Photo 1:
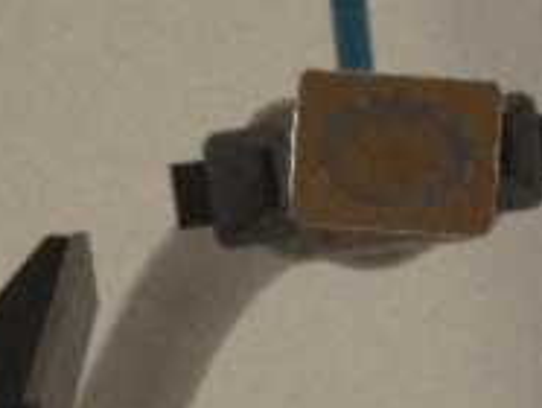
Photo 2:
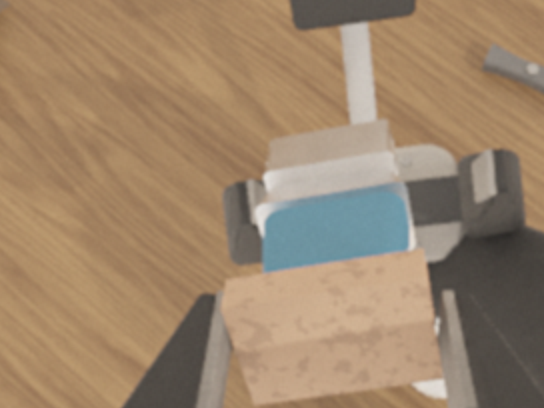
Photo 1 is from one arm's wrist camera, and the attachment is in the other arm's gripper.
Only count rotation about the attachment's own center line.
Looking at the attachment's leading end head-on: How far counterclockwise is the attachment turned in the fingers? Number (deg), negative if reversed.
-11.4
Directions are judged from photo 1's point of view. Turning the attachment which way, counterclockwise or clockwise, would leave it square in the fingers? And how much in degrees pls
Counterclockwise, 11.4°
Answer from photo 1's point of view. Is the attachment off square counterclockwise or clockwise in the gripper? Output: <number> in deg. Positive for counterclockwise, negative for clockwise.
-11.4
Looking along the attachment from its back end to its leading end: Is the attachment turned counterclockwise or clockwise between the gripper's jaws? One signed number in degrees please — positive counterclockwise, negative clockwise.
11.4
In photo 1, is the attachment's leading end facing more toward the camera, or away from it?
Toward
